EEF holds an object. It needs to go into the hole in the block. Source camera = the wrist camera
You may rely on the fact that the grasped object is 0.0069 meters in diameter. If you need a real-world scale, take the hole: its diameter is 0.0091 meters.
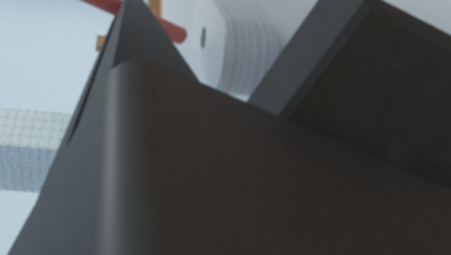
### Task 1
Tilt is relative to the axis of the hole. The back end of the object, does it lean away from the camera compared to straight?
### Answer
No
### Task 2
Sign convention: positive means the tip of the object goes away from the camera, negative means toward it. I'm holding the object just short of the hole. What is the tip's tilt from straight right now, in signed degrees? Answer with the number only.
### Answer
9
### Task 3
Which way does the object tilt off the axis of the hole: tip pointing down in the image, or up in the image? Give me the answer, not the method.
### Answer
down
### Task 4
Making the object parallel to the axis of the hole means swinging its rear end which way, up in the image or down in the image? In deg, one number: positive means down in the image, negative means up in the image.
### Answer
18
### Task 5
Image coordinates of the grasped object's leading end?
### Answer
(184, 37)
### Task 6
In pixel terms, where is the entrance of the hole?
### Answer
(203, 37)
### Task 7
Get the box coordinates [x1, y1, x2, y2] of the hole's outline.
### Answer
[200, 26, 206, 49]
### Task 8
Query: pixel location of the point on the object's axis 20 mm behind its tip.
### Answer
(138, 17)
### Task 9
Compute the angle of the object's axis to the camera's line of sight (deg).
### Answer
72
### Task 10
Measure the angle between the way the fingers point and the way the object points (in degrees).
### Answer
90
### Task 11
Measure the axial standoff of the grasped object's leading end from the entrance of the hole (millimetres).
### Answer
7.3
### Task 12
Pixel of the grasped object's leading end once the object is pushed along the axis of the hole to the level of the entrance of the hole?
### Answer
(203, 39)
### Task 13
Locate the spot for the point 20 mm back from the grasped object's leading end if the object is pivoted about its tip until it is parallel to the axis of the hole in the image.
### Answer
(133, 32)
